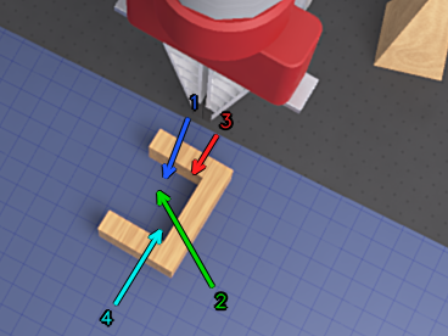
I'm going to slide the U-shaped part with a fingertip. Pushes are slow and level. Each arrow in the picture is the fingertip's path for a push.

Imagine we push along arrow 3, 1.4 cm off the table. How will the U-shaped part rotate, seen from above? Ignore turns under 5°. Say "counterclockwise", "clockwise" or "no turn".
no turn
